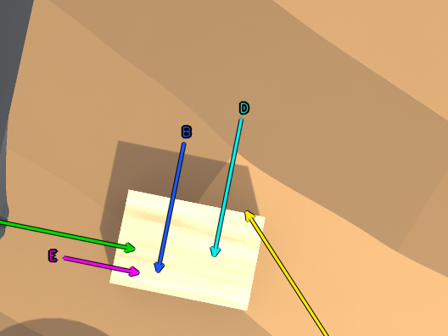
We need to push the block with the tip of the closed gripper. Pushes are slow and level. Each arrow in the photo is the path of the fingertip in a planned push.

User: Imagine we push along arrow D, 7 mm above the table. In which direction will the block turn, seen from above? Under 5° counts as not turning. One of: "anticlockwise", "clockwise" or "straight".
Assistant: clockwise
